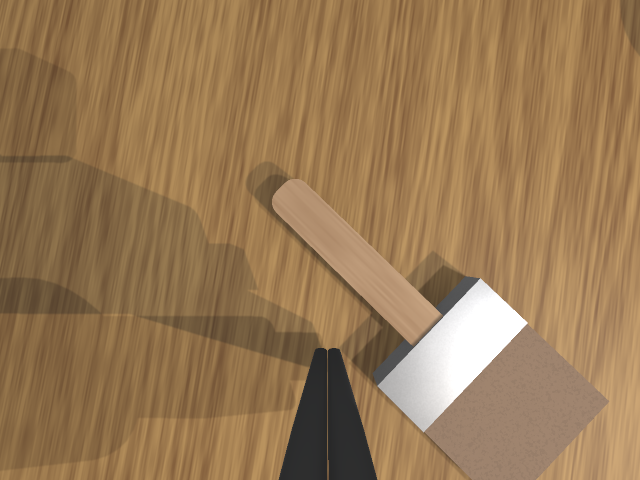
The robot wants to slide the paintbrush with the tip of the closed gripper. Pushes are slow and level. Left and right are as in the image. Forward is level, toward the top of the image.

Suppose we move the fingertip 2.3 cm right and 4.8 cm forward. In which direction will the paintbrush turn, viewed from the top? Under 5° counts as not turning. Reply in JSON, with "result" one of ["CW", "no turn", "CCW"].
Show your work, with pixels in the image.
The push goes from (327, 362) to (380, 252).
In the image, it goes mostly up.
The center of mass is at (440, 343).
The push's line passes left of the center of mass.
Pushing up, left of the center of mass, turns it clockwise.
Answer: {"result": "CW"}

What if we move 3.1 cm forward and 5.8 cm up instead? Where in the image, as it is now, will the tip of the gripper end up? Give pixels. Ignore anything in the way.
(327, 318)

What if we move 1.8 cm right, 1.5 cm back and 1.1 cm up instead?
(372, 410)
